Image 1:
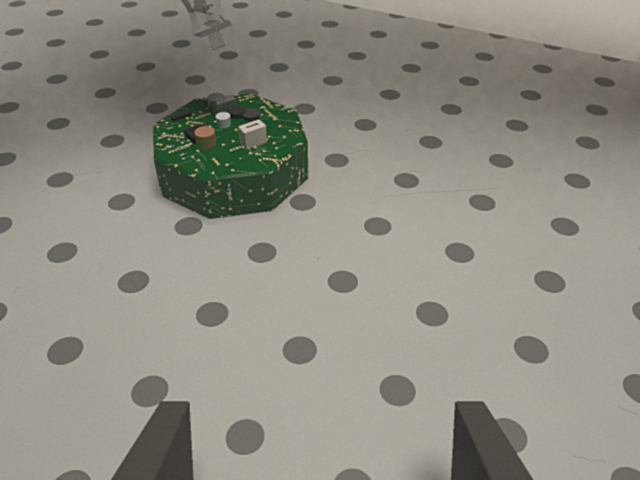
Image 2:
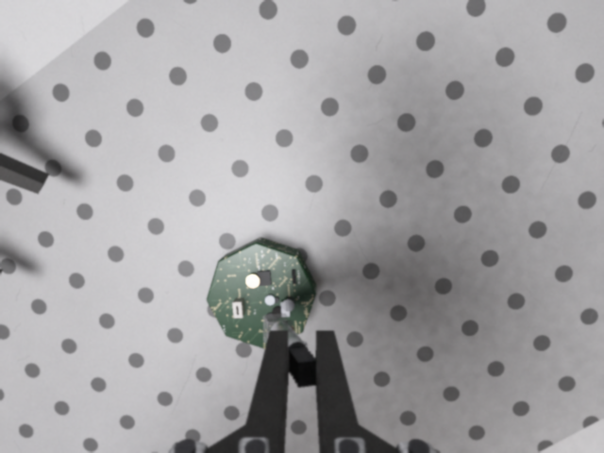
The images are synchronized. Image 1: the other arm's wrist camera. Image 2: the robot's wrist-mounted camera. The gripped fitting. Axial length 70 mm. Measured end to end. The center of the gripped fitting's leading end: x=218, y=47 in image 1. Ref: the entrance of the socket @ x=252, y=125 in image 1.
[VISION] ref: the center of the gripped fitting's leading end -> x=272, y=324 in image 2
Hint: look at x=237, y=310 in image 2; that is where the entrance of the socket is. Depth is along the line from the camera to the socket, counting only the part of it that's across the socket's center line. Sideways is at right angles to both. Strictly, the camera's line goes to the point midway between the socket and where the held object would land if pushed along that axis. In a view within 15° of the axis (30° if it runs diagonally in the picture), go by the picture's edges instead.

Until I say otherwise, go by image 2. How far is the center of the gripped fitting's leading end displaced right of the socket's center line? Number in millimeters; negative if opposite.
21
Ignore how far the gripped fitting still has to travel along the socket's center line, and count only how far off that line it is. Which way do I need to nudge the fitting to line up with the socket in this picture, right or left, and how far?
Left, 21 mm
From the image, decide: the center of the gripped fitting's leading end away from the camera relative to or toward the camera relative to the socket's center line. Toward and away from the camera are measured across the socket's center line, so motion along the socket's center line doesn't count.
Toward
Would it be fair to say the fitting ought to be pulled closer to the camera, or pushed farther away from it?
pushed
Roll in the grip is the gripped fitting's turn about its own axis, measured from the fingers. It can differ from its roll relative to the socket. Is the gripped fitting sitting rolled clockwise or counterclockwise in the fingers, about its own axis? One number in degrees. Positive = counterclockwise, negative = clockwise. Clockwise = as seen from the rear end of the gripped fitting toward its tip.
1
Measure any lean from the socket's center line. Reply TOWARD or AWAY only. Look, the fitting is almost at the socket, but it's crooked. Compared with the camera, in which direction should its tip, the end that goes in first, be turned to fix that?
TOWARD
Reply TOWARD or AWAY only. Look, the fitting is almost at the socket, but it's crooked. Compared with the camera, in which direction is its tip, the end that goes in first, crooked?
AWAY
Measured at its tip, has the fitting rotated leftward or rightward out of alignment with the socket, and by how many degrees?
Leftward, 11°
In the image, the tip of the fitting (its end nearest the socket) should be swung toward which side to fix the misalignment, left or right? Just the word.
right
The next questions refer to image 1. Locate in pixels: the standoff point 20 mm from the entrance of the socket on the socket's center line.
x=248, y=79
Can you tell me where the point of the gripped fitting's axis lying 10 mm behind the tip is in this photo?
x=209, y=22
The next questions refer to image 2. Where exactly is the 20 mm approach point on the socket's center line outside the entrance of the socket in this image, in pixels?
x=229, y=324
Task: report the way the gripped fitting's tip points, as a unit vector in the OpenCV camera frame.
[-0.25, 0.02, 0.97]
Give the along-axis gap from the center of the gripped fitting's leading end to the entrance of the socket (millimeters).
24 mm
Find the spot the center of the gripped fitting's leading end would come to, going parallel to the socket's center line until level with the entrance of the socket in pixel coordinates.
x=277, y=308
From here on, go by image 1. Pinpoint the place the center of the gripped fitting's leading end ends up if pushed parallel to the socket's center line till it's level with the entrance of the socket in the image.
x=224, y=100
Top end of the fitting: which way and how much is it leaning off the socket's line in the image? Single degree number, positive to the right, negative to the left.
-14°
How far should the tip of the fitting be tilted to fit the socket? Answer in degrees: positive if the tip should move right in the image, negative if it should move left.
-14°
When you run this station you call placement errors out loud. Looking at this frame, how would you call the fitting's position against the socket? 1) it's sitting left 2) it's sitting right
1
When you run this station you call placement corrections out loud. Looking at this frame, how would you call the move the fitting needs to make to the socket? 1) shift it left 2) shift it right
2
